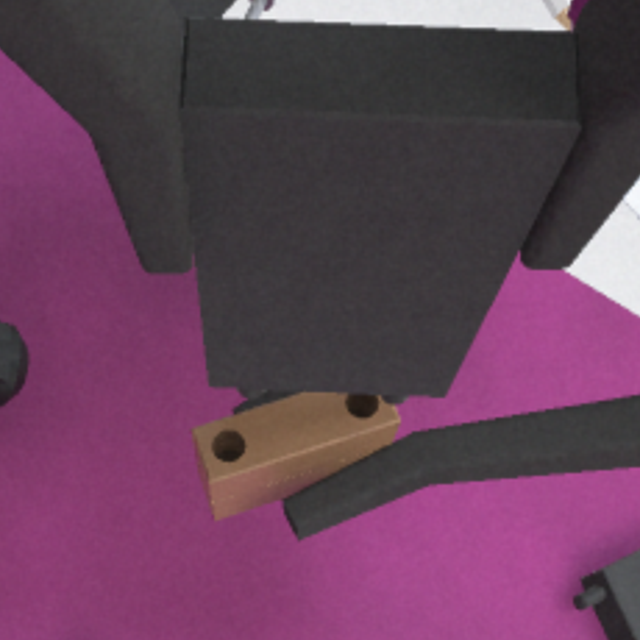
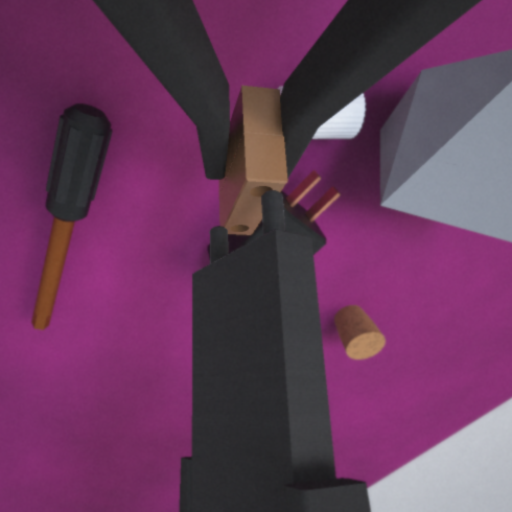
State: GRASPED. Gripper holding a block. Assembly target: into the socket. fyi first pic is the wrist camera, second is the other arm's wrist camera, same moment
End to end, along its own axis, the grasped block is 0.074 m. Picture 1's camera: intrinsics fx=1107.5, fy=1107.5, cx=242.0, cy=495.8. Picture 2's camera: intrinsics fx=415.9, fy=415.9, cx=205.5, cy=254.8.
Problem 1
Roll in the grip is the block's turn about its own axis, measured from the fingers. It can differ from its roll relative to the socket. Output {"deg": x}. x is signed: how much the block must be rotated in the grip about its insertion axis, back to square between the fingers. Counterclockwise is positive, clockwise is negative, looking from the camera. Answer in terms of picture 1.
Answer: {"deg": 3}
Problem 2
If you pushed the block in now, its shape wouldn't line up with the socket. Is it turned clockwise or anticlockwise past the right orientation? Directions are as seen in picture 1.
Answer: It's turned clockwise past it.
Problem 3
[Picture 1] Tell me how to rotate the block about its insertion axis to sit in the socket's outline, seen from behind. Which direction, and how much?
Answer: Counterclockwise, 21 degrees
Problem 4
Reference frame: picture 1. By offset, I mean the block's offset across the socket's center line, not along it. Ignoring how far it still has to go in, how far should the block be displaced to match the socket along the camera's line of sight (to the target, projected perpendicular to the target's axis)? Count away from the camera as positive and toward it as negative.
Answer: -4.9 mm
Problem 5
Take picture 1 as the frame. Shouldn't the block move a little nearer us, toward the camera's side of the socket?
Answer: Yes
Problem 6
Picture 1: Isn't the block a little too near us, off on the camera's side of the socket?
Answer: No
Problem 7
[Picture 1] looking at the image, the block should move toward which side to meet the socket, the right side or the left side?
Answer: the left side
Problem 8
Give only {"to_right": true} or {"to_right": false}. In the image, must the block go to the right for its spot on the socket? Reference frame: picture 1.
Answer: {"to_right": false}
